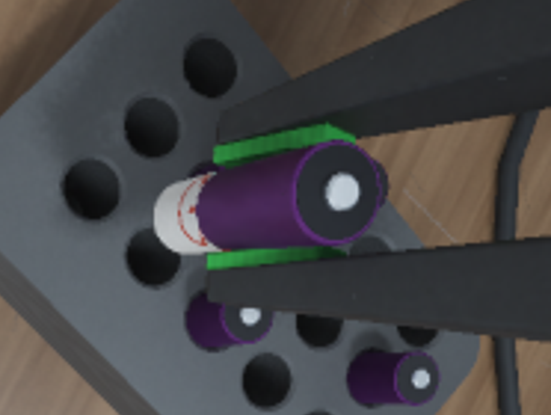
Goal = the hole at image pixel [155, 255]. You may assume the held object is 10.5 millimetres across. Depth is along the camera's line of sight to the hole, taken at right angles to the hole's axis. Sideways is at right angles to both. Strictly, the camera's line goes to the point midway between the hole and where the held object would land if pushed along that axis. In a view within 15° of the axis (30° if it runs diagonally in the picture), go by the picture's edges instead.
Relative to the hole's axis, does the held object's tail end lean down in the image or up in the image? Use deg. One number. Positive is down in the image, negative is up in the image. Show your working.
Leading end at (185, 217)
30 mm back along its center line: (276, 203)
If it were straight, that would be at (280, 173)
The difference has a component of 25.5 px down in the image
At about 8.7 px/mm, that's 25.5 / 8.7 = 2.9 mm
Its tail end leans asin(2.9 / 30) = 6° that way, so its leading end points up in the image
=> 6
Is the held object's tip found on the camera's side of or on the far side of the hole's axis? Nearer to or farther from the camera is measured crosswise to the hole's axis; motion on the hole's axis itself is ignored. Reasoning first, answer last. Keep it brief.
Leading end at (185, 217), hole at (155, 255)
Gap along the axis ≈ 33.7 mm
Pushed straight in, it lands at (119, 249)
Its miss has a component of 31.2 px towards the camera
Scale that way ≈ 4.97 px/mm
Offset = 31.2 / 4.97 = 6.3 mm
=> camera's side
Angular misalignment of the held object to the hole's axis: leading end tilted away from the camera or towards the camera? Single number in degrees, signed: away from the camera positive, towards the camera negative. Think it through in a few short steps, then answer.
If it were straight, the held object would be seen about 24° from end-on
It's seen about 21° from end-on
Its tail end leans 24 - 21 = 3° towards the camera, so its leading end points away from the camera
=> 3
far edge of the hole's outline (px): (180, 245)
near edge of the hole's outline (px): (130, 266)
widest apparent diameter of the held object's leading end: 69 px
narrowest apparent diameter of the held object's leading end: 62 px
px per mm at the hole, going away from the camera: 4.9
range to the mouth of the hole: 16.6 cm
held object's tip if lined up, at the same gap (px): (229, 227)
